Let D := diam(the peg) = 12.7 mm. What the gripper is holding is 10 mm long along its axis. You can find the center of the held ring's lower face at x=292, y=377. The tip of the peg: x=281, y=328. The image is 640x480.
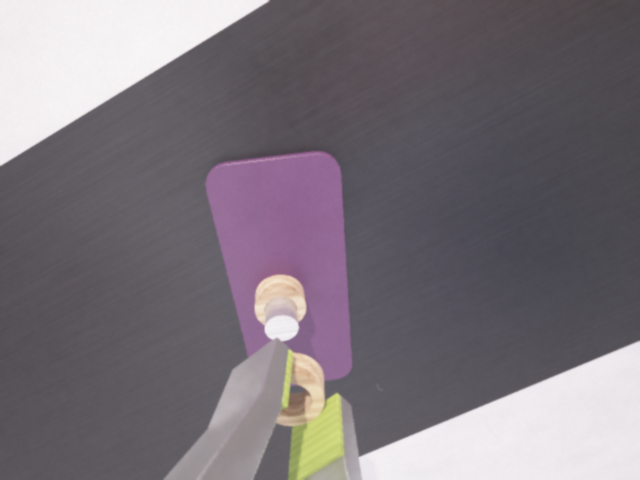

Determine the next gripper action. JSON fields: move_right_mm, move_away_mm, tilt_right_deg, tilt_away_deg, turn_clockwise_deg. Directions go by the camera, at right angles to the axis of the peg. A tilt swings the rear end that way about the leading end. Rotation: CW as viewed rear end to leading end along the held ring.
{"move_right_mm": -2.8, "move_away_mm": -0.2, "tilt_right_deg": 7, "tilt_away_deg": 9, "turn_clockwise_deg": 0}

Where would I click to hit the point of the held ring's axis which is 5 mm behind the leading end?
x=291, y=388

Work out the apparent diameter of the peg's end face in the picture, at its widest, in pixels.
33 px

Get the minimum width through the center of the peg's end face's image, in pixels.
25 px

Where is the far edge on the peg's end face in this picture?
x=282, y=340

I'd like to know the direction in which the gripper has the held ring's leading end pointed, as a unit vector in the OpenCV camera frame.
[0.00, -0.37, 0.93]

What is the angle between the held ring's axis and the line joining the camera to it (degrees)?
41°

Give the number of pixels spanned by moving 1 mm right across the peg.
2.6

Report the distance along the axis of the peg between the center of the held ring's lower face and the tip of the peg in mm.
23.5 mm

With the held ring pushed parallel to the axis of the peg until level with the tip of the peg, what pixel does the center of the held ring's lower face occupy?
x=289, y=328

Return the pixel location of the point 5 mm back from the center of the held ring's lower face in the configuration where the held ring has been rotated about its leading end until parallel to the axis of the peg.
x=293, y=390
